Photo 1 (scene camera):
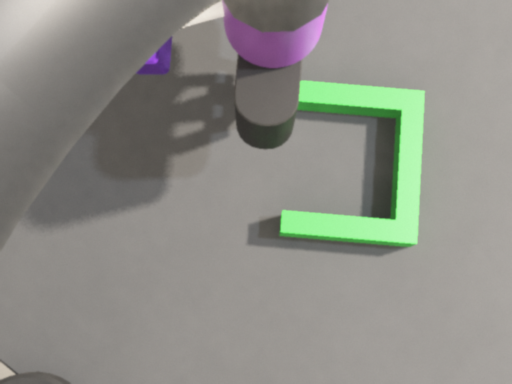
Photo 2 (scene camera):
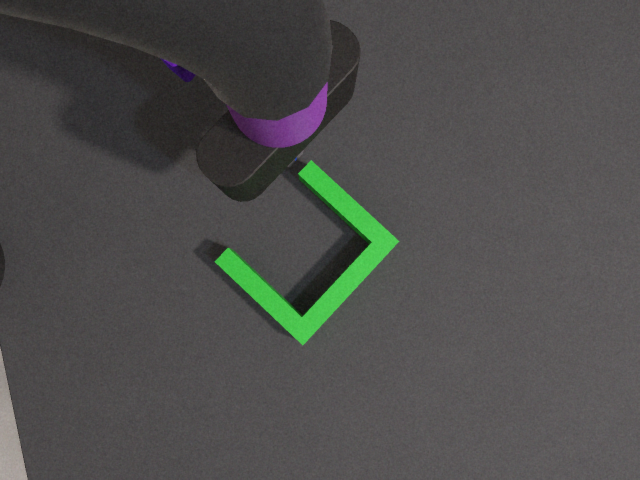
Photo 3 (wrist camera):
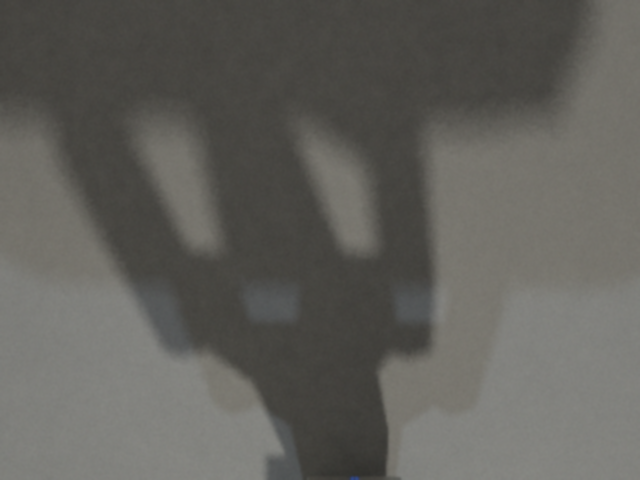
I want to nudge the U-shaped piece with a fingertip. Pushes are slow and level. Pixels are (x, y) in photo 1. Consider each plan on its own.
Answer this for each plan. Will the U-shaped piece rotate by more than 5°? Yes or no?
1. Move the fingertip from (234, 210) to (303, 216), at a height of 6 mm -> Yes
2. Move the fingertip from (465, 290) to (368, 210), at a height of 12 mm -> Yes
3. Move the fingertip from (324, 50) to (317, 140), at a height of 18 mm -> Yes
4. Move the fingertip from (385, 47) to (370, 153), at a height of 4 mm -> No
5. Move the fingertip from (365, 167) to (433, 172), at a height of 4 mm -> No
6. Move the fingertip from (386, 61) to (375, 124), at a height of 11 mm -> No
